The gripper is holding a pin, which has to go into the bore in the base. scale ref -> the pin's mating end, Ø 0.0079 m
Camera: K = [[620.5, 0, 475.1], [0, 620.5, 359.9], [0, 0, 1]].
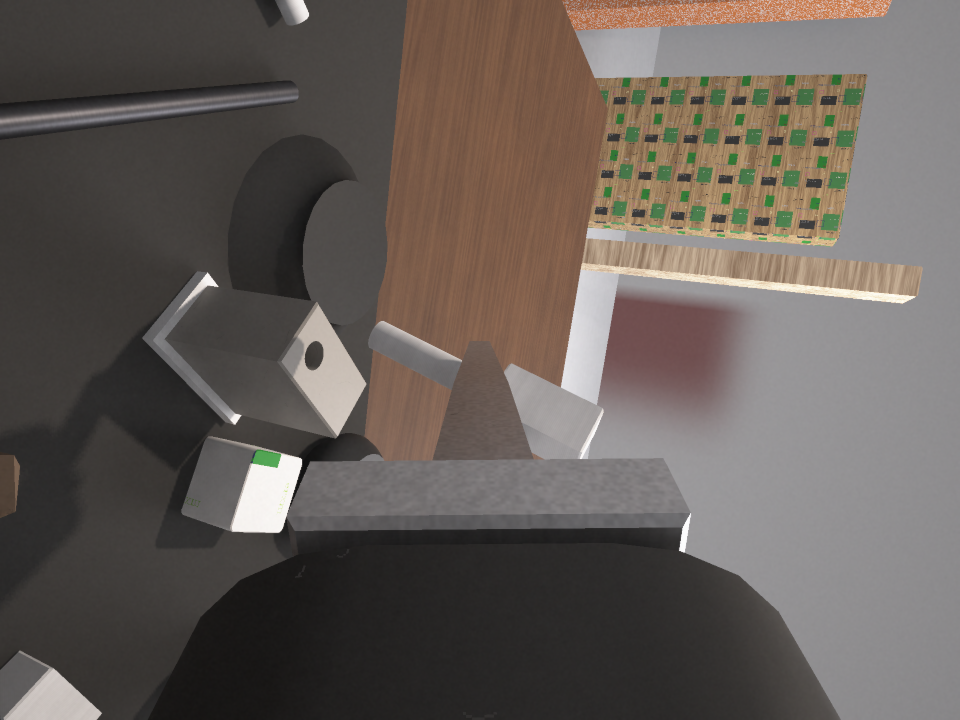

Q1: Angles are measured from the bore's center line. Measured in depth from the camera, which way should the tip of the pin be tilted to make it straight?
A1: Away from the camera

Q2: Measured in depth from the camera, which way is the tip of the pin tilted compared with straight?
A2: Toward the camera

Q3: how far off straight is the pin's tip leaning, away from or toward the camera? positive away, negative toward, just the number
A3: -7°

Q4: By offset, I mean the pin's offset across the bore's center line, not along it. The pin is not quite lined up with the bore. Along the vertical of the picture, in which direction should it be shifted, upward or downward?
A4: Downward

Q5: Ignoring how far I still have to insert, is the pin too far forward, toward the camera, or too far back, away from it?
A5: It's too far forward.

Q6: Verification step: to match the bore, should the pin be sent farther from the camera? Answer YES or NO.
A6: YES

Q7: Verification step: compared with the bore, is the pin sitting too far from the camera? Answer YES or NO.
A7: NO

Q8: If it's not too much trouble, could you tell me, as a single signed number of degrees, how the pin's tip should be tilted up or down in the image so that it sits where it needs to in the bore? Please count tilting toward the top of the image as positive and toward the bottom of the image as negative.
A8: -16°

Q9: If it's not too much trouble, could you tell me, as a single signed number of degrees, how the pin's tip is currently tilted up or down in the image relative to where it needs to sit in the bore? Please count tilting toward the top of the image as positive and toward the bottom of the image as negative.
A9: +16°

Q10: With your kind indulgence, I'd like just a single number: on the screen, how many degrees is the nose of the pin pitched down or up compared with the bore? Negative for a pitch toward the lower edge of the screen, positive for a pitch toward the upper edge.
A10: +16°
